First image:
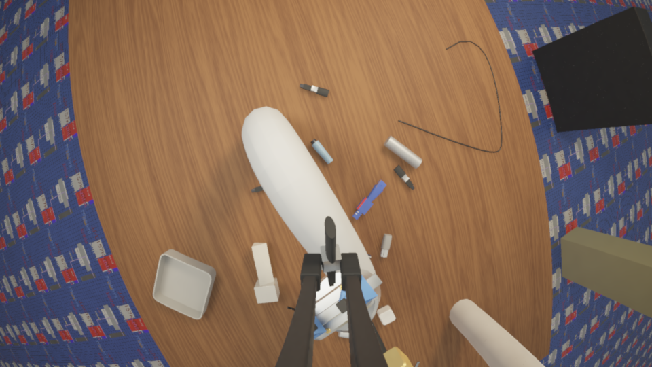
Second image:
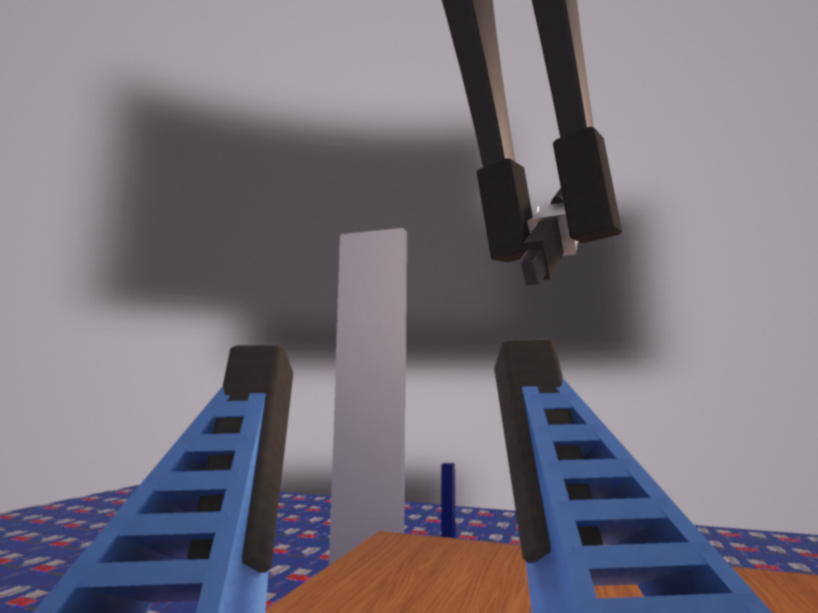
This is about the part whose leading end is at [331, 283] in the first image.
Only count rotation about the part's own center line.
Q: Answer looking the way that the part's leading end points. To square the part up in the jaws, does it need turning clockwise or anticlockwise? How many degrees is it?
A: 8° clockwise
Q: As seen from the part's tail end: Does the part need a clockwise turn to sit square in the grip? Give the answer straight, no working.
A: Yes
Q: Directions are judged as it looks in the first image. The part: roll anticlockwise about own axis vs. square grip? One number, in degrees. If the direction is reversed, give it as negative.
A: 8
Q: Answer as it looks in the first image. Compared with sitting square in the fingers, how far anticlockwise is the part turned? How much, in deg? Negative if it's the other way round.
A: 8
